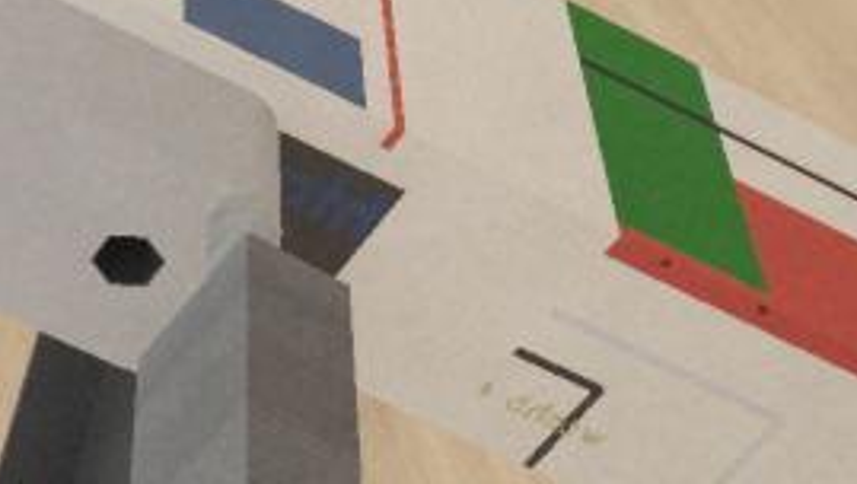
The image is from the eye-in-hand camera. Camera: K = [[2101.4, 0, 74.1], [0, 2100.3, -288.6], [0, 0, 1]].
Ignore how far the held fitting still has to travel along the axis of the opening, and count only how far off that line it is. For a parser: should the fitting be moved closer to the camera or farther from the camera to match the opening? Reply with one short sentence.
It should be moved farther from the camera.
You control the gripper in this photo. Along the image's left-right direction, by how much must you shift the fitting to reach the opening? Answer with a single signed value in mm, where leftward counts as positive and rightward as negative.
+7.0 mm
